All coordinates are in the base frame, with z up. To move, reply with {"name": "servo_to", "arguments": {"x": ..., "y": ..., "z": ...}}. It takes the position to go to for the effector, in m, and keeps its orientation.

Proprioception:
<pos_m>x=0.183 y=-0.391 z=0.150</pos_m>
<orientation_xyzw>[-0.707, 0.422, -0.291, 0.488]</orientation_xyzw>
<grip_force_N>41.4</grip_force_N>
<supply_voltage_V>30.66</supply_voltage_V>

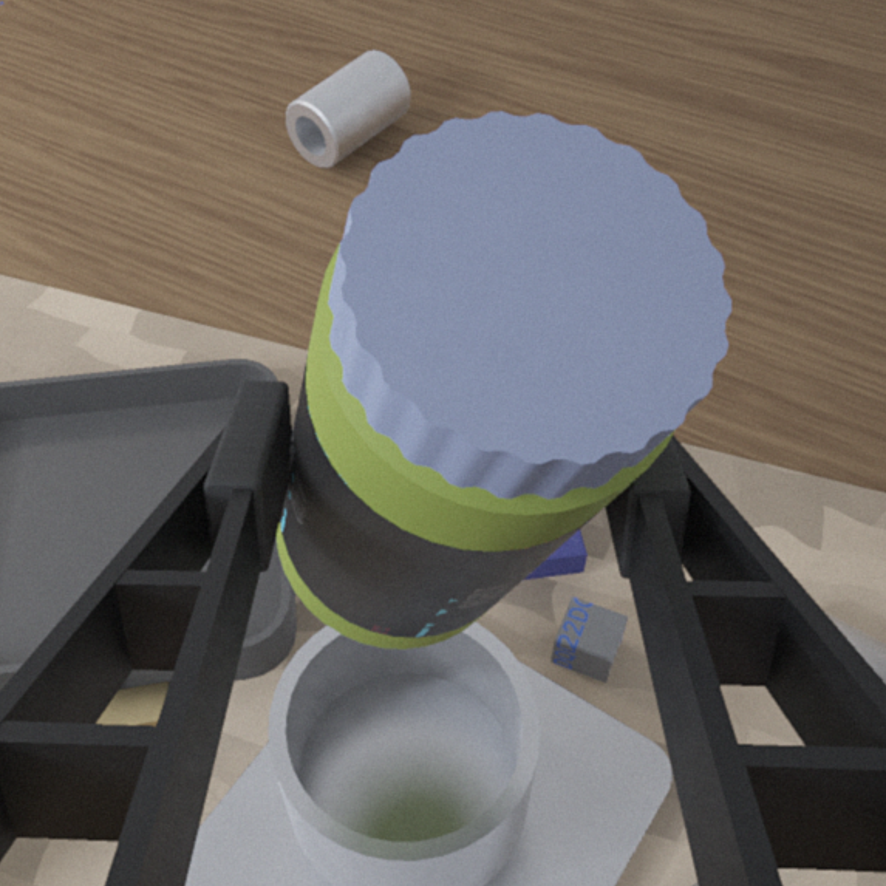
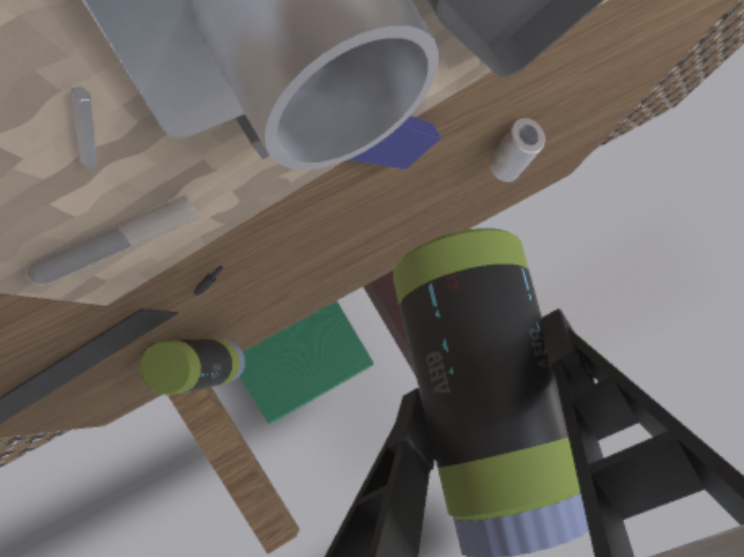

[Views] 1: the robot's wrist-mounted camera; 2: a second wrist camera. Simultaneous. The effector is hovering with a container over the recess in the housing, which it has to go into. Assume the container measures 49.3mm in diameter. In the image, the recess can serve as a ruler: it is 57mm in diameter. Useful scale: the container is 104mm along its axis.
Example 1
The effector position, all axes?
x=0.183 y=-0.391 z=0.150
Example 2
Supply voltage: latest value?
30.66 V
